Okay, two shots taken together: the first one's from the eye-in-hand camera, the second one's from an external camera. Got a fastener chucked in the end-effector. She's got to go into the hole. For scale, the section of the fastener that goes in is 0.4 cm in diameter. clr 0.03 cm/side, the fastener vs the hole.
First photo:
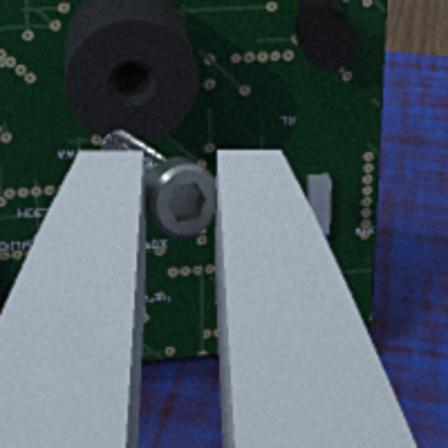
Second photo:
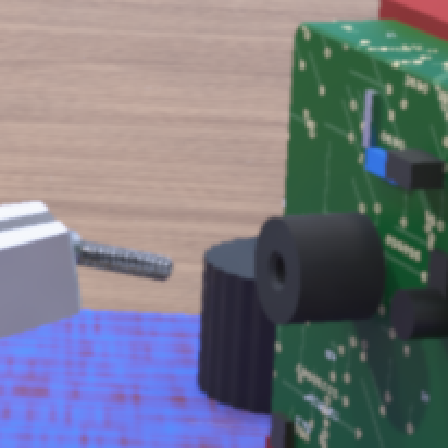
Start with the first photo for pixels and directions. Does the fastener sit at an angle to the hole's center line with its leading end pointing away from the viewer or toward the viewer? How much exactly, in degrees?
15° away

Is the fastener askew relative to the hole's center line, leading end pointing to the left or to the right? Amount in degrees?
15° left

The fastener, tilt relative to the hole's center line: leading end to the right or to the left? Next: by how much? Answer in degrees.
15° left

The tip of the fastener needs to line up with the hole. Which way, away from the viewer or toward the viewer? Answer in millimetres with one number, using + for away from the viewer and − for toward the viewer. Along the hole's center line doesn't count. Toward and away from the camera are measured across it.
0.8
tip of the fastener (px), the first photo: (118, 148)
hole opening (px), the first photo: (132, 82)
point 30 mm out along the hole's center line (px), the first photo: (149, 216)
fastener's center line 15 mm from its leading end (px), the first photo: (161, 182)
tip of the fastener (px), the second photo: (165, 268)
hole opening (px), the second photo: (276, 270)
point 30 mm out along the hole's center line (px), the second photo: (95, 281)
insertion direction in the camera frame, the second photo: [0.97, -0.04, 0.26]
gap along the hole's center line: 17.6 mm
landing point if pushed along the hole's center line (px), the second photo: (270, 262)
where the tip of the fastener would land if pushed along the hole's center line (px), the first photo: (112, 79)

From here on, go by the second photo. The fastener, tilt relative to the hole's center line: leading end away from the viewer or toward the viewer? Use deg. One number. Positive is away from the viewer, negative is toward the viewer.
18

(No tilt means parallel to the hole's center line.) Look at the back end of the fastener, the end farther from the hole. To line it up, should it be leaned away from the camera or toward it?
Away
